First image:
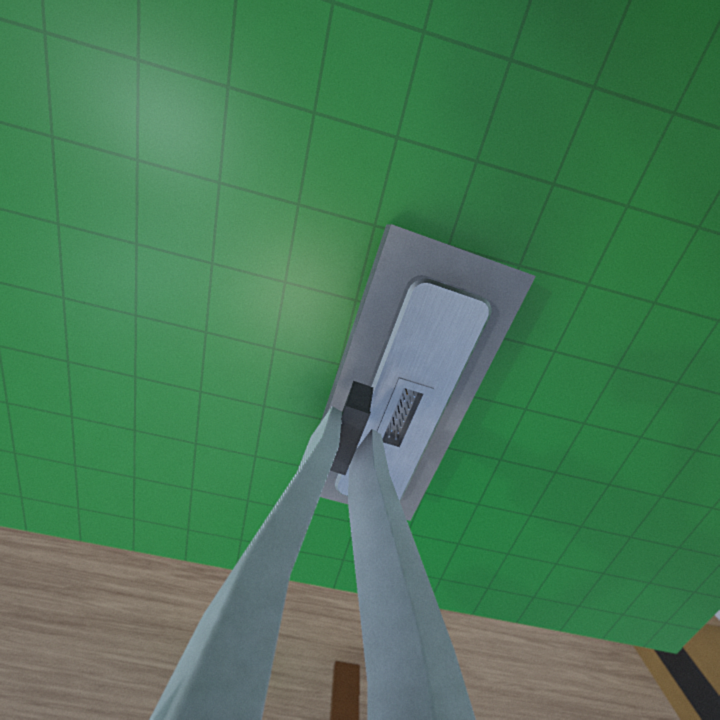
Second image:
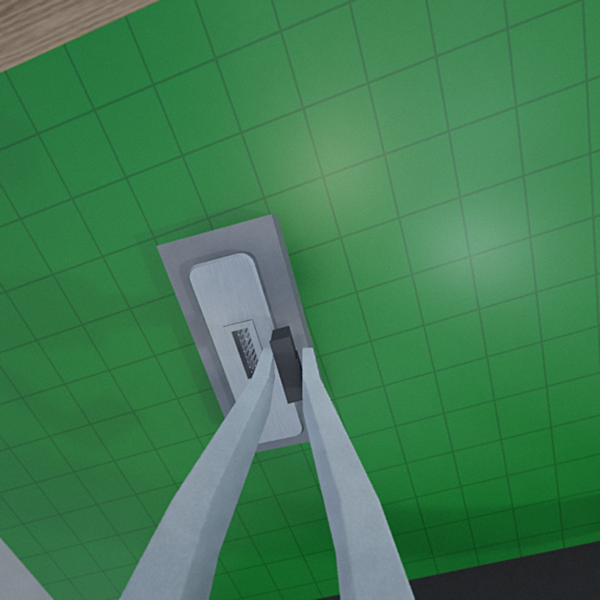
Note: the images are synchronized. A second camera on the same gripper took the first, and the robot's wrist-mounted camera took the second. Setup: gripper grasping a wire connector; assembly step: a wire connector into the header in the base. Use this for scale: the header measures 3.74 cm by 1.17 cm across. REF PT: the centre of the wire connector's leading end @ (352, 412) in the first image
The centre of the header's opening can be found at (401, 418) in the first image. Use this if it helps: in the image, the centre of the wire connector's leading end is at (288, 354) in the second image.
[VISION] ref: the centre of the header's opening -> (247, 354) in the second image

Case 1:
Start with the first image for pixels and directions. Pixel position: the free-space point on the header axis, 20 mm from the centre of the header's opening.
(405, 439)
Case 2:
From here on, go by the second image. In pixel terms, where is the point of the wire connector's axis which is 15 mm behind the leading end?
(288, 363)
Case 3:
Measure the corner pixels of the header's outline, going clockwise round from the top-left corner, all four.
(231, 331), (247, 327), (263, 375), (247, 379)
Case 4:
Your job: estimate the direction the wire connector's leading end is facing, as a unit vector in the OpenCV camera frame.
[-0.04, -0.18, 0.98]
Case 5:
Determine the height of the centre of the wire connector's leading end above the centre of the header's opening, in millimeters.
11
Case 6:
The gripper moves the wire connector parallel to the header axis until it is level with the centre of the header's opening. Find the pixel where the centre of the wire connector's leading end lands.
(289, 346)
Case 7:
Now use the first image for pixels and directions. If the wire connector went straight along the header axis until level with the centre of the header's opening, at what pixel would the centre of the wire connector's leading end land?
(353, 401)
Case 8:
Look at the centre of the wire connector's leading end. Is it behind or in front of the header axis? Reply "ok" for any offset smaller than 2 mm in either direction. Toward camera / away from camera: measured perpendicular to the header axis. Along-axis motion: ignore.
In front
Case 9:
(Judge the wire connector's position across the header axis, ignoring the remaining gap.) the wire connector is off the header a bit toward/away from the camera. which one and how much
toward, 13 mm
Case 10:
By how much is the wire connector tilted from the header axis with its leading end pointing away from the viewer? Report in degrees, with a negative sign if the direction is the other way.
-3
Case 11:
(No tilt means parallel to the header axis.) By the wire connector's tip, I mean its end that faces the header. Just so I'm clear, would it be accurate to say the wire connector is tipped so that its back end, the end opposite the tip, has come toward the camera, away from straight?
No
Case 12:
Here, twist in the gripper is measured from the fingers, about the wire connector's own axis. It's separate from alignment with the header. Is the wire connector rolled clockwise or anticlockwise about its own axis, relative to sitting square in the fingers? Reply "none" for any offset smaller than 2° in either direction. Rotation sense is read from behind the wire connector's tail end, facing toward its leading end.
Anticlockwise
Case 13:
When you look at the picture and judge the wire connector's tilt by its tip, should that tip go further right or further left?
The tip should go further left.
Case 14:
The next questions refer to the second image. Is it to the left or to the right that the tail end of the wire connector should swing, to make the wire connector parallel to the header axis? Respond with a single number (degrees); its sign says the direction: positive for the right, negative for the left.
-1
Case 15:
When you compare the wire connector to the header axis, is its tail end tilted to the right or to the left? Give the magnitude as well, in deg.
1° right
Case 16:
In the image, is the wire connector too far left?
No
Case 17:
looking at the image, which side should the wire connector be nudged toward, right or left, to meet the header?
left
